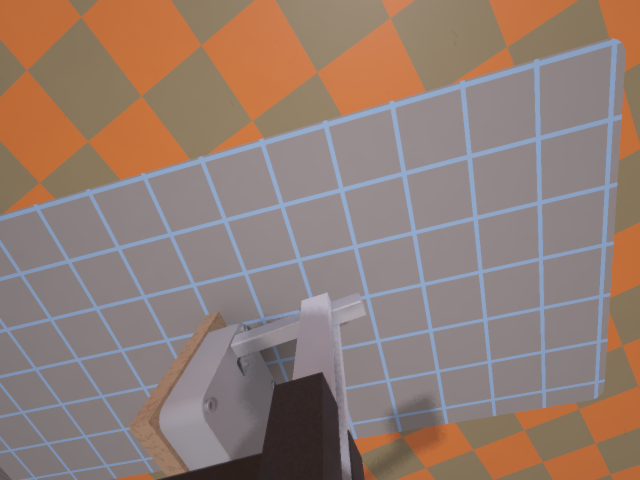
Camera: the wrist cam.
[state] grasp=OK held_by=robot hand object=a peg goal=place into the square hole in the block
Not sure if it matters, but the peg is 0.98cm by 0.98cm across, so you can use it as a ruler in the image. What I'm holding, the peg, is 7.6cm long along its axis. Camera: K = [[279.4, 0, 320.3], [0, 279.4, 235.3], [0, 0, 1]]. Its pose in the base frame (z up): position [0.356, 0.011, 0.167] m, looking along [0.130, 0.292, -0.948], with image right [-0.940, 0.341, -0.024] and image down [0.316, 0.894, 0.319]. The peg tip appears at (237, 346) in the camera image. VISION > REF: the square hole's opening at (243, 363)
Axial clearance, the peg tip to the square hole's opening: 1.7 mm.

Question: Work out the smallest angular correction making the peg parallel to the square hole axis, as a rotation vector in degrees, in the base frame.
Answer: [0, 0, -3]
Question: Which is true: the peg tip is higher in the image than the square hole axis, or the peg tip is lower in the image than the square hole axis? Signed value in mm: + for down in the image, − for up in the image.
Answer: -9.9
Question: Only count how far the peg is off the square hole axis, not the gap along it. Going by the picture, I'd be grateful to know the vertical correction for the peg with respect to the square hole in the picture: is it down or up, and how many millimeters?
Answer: Down, 9.9 mm
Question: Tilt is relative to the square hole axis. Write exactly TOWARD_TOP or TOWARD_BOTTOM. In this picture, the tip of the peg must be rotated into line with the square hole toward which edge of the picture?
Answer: TOWARD_TOP
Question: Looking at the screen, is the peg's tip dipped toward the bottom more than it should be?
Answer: Yes
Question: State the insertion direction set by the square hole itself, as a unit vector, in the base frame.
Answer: [1.00, 0.00, 0.00]
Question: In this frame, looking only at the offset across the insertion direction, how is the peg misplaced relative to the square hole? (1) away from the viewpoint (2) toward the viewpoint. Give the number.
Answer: 2
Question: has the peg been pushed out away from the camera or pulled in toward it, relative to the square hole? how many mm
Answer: pulled in toward the camera, 6.8 mm
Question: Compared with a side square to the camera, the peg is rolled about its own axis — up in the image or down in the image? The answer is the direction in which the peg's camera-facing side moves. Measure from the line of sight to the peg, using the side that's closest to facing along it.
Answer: down
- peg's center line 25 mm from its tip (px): (276, 332)
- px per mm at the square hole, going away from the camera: 0.9
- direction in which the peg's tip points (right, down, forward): [-0.92, 0.36, 0.15]
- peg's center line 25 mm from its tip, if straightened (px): (277, 334)
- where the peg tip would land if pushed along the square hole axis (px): (234, 346)
